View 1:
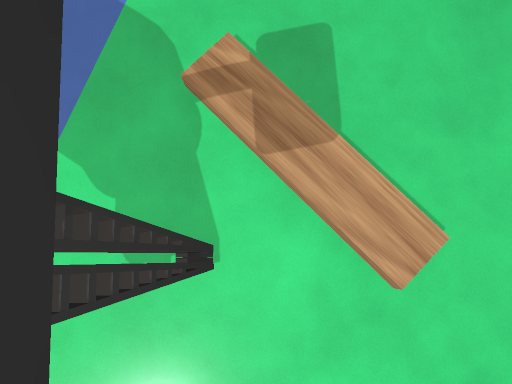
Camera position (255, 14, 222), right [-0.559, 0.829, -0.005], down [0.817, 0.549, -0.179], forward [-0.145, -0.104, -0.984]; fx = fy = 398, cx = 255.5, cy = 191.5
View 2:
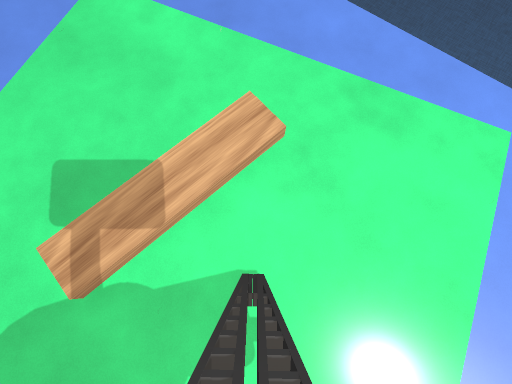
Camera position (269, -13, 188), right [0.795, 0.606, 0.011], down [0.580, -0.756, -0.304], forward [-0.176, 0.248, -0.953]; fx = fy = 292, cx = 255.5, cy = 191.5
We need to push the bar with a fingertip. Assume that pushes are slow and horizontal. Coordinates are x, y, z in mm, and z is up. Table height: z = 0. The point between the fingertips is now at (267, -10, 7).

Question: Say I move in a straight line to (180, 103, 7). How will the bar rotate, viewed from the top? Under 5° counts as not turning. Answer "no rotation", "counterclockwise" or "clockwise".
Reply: counterclockwise

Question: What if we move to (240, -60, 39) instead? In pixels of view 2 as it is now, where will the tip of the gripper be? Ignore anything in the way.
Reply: (140, 329)

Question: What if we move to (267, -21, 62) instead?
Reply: (237, 298)
